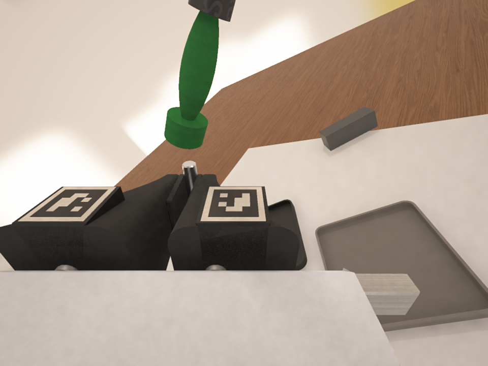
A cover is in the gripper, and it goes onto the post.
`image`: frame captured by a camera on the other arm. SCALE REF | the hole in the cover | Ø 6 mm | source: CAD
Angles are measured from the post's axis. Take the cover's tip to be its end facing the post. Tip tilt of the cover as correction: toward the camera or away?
As correction, the tip should be tilted 11° toward the camera.
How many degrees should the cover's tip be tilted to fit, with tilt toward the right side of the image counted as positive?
18°
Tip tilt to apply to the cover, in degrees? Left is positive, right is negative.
-18°
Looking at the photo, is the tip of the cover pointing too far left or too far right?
It's pointing too far left.
